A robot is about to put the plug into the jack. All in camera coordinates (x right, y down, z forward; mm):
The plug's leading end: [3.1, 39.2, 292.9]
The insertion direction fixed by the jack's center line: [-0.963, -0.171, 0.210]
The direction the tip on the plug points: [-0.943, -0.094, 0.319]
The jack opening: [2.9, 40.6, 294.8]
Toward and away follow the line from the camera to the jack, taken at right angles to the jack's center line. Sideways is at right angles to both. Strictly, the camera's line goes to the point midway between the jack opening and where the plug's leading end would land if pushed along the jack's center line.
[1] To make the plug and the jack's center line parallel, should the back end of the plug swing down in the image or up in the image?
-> Down
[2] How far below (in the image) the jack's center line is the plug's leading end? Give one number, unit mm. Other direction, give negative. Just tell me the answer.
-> -1
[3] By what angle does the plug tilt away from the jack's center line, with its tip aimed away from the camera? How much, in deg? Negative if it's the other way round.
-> +7
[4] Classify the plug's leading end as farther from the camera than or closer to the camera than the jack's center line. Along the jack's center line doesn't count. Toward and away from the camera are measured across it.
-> Closer
